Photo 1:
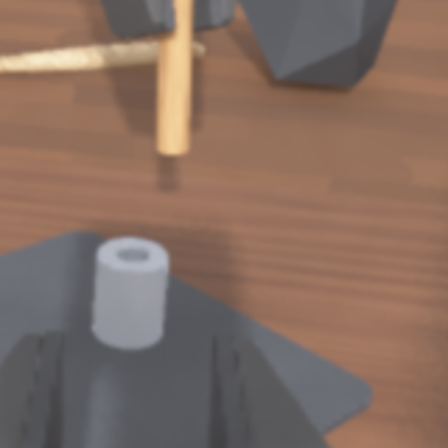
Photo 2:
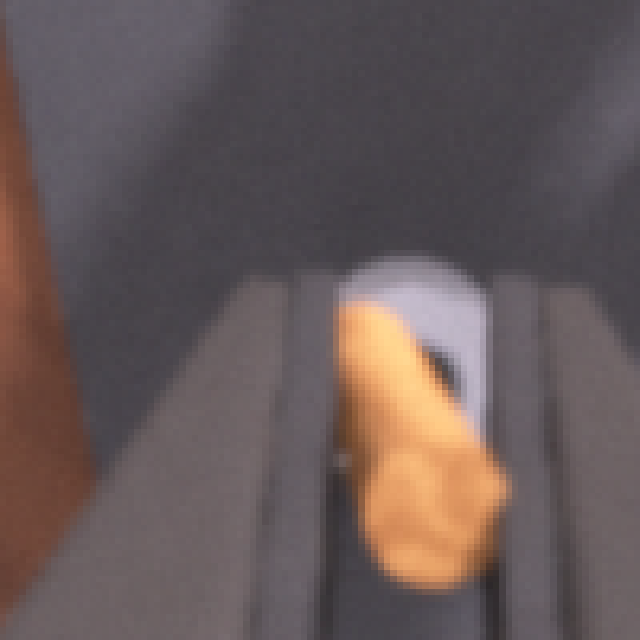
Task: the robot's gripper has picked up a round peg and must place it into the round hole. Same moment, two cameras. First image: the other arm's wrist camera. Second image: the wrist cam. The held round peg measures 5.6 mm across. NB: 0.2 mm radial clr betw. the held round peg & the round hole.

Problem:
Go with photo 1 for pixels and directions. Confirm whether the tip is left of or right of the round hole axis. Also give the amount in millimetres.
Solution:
Right, 6 mm
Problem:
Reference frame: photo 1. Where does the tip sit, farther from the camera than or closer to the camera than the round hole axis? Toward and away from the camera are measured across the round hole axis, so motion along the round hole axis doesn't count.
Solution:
Closer
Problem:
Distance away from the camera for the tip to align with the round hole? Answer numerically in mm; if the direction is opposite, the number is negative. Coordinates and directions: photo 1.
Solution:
+3
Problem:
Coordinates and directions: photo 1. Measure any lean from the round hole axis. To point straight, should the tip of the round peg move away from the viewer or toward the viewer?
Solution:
toward
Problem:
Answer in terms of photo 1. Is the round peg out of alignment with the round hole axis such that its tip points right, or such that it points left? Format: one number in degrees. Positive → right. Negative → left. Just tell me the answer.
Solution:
+3.6
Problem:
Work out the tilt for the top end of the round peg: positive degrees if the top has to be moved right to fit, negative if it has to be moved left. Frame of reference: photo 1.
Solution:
+3.6°
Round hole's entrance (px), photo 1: (133, 253)
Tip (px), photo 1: (172, 147)
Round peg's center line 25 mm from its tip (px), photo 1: (175, 9)
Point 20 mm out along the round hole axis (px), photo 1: (140, 154)
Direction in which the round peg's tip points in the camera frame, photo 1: [0.00, 0.91, 0.42]
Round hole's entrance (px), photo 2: (411, 392)
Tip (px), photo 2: (360, 356)
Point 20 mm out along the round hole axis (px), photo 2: (416, 449)
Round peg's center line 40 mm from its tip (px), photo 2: (432, 503)
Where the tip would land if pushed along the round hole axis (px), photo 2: (362, 304)
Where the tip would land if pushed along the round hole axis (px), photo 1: (163, 263)
